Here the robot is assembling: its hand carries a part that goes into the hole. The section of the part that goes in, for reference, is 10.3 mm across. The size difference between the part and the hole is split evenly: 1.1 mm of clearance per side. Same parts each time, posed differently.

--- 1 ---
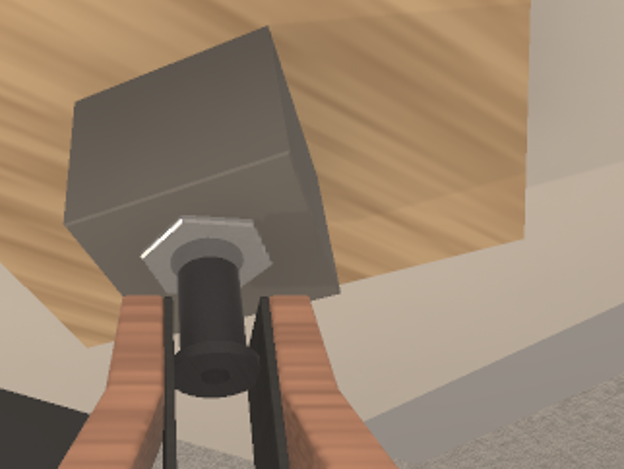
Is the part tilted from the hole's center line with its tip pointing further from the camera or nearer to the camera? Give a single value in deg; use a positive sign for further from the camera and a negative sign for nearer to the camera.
0
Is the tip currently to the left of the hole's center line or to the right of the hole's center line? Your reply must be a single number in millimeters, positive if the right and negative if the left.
0.0
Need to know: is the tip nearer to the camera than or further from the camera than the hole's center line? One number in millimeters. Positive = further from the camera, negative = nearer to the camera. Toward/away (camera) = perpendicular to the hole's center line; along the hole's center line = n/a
-1.0
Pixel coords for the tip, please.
[207, 276]
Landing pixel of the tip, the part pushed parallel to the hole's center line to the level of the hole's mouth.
[206, 258]

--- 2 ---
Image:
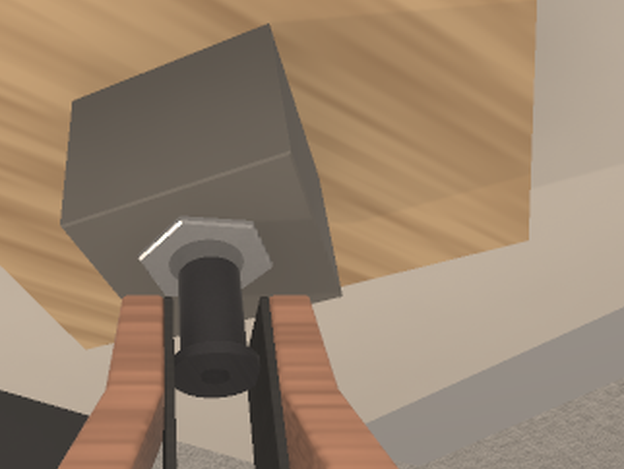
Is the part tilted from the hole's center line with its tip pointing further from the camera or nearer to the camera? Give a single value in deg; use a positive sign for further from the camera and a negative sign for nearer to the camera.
0
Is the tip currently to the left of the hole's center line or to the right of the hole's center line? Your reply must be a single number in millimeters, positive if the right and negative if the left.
+0.3
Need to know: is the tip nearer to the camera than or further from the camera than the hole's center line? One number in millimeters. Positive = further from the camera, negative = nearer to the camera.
+0.5
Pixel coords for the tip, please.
[208, 276]
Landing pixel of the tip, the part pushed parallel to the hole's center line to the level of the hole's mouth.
[208, 266]

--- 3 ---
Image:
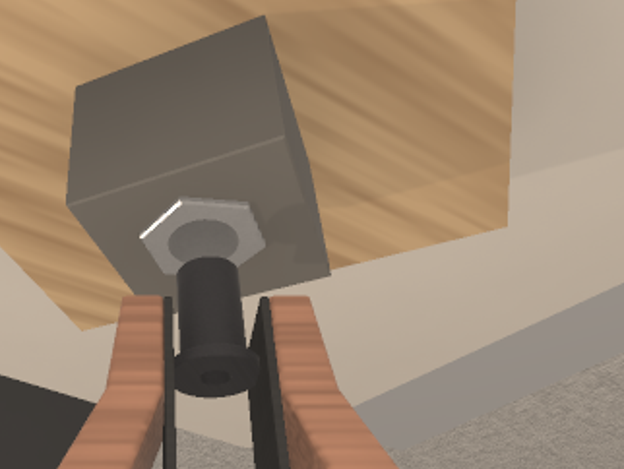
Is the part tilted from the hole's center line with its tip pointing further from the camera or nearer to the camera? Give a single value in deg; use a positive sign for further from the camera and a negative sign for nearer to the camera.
-1
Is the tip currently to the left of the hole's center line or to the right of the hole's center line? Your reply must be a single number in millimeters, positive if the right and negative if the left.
+0.3
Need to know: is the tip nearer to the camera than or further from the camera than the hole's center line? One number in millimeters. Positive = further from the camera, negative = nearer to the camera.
-2.7
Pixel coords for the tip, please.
[207, 275]
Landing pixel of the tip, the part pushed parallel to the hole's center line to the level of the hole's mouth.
[204, 233]

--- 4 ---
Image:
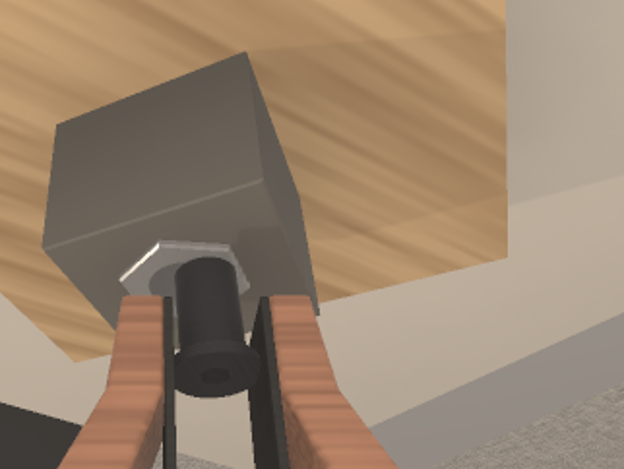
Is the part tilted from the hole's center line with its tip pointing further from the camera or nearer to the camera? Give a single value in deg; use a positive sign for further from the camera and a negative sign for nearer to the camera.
0
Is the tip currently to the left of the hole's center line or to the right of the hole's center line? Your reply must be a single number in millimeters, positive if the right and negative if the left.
+3.5
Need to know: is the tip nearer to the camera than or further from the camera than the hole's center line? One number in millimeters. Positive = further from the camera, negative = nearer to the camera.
-3.3
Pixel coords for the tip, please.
[205, 276]
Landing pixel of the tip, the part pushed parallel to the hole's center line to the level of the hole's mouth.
[205, 272]

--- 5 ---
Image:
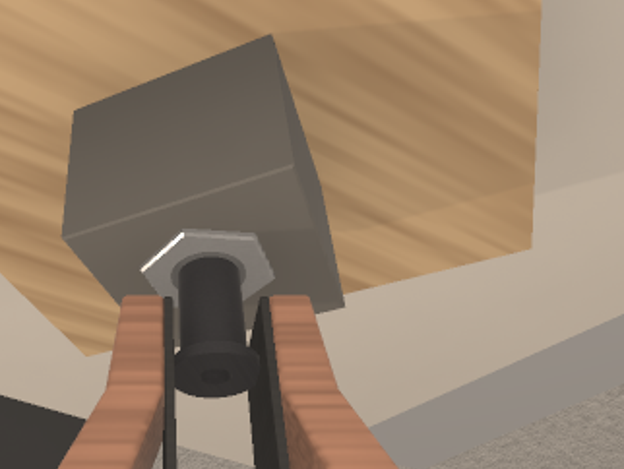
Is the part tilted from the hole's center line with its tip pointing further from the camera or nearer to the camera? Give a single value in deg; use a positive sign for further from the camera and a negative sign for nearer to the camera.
0
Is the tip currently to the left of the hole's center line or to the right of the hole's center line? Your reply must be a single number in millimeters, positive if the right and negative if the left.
+0.1
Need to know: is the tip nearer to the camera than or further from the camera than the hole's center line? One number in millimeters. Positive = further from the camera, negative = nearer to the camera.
-0.1
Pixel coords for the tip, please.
[208, 276]
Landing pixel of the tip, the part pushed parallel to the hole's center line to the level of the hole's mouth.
[208, 275]

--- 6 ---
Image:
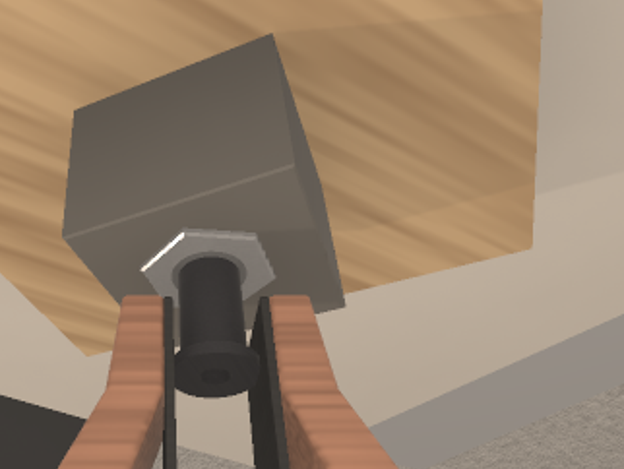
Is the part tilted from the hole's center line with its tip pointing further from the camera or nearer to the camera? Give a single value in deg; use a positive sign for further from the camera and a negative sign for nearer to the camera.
0
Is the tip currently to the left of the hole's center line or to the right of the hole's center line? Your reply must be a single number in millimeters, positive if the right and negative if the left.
0.0
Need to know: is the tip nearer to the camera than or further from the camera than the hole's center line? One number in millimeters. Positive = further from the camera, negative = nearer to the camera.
0.0
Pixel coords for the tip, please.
[208, 276]
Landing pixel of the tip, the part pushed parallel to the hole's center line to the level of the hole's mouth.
[208, 275]

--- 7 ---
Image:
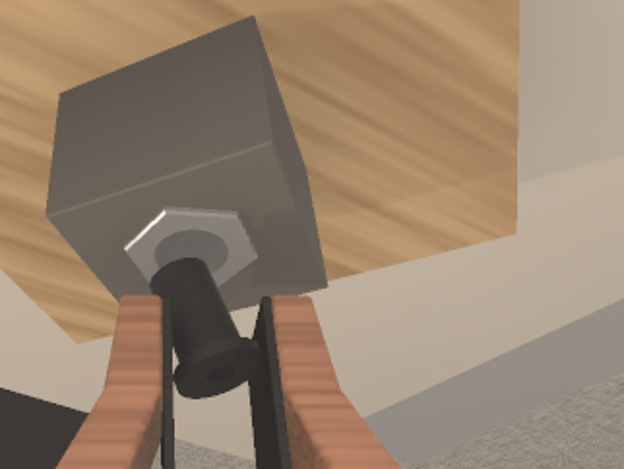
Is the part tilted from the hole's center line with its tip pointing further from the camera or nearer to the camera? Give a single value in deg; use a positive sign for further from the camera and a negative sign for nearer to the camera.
-2
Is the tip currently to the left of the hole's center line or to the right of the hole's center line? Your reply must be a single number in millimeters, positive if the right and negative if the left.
-2.3
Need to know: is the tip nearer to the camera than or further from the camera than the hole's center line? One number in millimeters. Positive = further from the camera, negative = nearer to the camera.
+0.6
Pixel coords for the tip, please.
[178, 278]
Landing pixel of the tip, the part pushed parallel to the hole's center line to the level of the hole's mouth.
[178, 257]

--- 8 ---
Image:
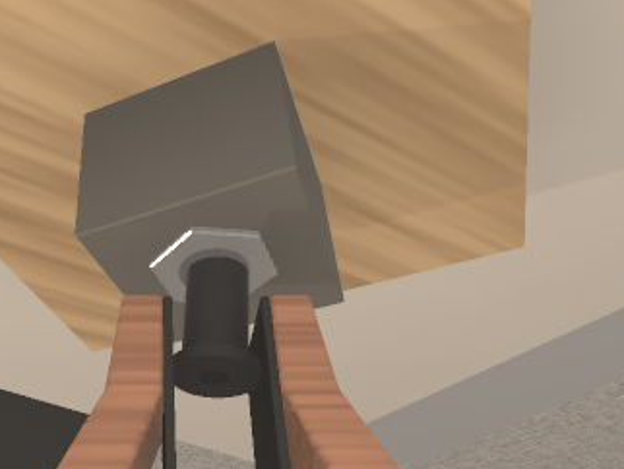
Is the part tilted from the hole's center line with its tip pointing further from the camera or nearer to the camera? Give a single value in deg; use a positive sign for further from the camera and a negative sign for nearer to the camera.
-2
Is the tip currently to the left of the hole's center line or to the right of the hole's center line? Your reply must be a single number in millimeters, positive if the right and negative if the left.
+0.6
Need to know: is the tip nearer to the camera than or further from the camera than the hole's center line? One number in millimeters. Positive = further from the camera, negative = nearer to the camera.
-4.5
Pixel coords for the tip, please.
[217, 275]
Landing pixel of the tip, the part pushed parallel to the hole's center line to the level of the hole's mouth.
[216, 255]
